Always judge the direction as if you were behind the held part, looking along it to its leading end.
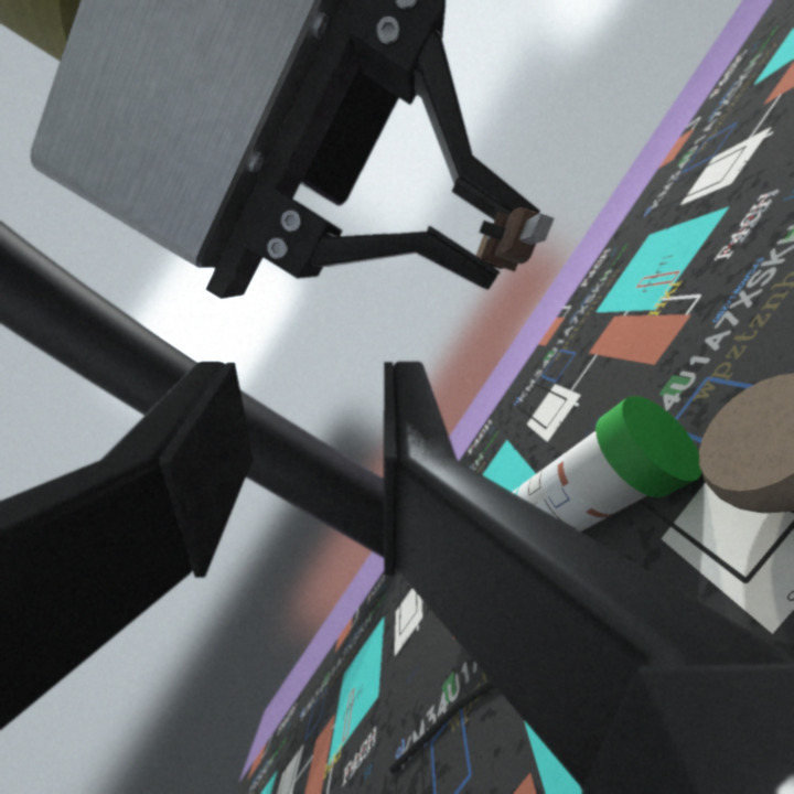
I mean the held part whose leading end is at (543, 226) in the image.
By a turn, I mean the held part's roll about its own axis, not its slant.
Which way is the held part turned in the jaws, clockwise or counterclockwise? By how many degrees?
clockwise, 13 deg

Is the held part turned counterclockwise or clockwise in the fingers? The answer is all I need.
clockwise
